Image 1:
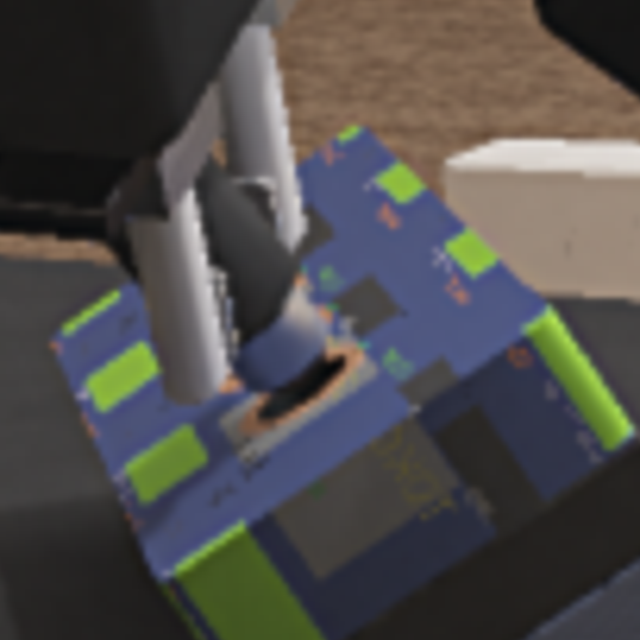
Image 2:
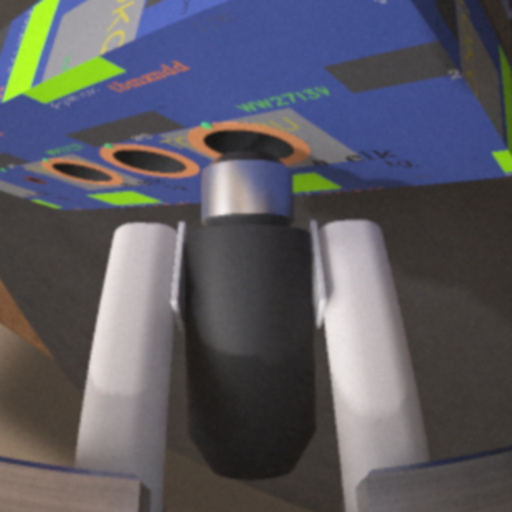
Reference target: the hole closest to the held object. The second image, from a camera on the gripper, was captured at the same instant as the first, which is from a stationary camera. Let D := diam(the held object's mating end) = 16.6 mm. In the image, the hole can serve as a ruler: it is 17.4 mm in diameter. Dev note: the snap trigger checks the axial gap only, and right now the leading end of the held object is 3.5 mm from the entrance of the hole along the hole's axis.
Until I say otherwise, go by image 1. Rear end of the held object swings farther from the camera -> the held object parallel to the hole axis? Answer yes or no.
yes
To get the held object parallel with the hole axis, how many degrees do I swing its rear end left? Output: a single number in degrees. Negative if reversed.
-4
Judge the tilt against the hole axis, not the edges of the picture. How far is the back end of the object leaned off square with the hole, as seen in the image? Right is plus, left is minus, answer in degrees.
-4°
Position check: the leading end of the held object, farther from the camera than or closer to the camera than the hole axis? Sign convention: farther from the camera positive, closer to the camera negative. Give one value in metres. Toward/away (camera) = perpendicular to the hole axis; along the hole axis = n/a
-0.001
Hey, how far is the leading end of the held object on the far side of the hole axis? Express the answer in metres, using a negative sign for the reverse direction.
-0.001
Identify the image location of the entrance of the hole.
(301, 389)
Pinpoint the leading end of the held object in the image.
(296, 369)
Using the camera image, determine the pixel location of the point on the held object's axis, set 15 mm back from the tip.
(240, 300)
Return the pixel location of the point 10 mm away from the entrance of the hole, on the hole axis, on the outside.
(266, 339)
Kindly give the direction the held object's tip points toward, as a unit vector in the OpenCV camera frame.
[0.63, 0.73, 0.25]
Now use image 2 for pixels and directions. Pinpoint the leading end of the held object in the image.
(247, 161)
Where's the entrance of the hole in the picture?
(248, 146)
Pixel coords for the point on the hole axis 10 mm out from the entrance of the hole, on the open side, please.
(242, 197)
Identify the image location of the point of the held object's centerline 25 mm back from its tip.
(249, 298)
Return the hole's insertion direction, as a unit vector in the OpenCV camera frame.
[0.11, -0.94, 0.32]
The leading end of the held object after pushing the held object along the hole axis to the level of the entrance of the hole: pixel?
(249, 143)
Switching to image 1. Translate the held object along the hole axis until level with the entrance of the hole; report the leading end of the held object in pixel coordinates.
(308, 386)
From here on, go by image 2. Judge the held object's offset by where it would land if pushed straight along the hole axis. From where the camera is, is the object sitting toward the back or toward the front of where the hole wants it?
front
